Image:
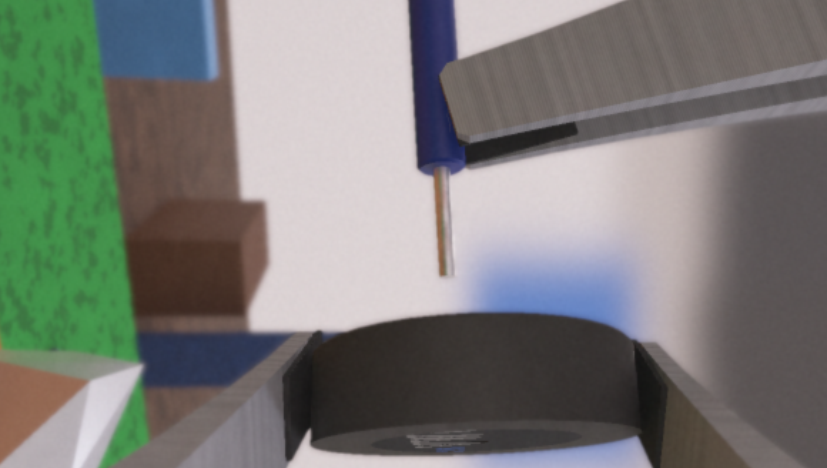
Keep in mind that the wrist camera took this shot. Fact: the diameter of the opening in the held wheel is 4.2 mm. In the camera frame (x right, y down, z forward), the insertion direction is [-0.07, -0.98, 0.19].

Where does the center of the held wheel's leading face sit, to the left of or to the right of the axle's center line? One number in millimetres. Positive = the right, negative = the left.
4
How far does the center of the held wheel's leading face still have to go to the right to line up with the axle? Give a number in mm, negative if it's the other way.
-4
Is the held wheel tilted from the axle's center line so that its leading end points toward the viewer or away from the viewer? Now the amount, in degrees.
away, 6 degrees
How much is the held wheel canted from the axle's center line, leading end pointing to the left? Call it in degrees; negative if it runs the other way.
-2
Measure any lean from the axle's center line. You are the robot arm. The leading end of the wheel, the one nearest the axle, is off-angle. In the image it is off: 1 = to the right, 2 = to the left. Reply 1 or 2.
1
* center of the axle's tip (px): [448, 277]
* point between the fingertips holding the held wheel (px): [476, 370]
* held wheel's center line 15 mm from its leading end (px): [476, 436]
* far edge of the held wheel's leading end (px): [473, 380]
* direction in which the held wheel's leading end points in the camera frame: [-0.04, -0.96, 0.29]
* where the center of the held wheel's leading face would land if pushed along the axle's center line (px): [468, 277]
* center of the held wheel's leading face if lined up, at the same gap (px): [452, 353]
